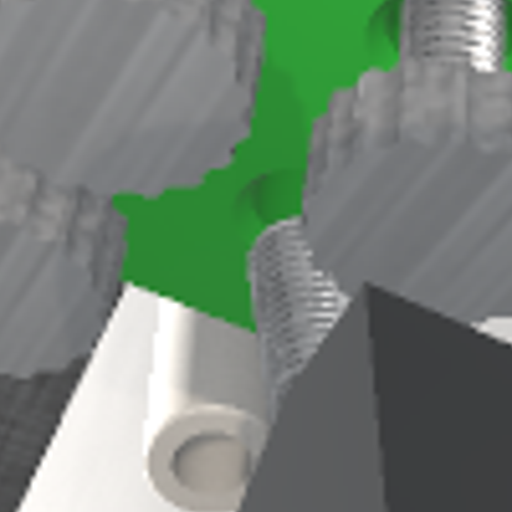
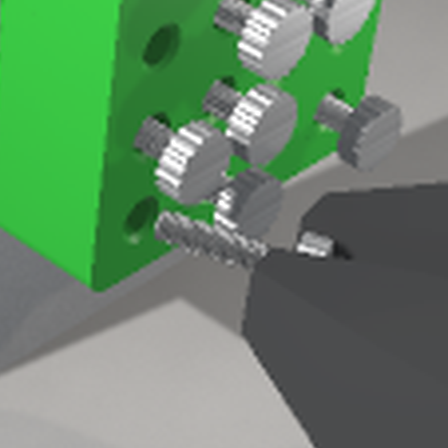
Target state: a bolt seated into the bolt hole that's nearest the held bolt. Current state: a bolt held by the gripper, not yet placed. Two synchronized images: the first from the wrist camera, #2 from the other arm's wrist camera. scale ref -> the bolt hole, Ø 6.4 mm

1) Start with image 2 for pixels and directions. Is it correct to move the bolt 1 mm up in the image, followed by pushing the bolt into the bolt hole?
No. That move goes the wrong way. Swing the bolt's tail end 13.2° down in the image and 19.6° towards the camera, pivoting on its leading end. Move the bolt 1 mm down in the image. Then push it straight in.

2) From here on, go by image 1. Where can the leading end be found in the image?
(296, 257)

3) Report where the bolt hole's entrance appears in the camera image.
(309, 220)

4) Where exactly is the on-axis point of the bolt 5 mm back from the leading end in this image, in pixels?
(307, 321)

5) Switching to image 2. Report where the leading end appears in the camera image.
(159, 223)

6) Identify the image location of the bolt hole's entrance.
(140, 220)

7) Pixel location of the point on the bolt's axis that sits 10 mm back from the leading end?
(221, 245)

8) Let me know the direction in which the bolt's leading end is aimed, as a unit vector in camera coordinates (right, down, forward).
[-0.92, -0.32, 0.23]

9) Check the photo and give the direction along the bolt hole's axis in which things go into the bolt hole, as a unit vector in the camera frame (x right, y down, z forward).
[-0.70, -0.46, 0.54]

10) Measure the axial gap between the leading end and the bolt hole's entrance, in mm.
3

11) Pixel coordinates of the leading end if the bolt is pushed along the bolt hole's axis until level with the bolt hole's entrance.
(144, 214)

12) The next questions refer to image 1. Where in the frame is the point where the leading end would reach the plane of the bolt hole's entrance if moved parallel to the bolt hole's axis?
(303, 208)

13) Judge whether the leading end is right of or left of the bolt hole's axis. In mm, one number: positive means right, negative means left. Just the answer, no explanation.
0

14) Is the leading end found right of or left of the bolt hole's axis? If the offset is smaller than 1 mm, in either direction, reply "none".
none
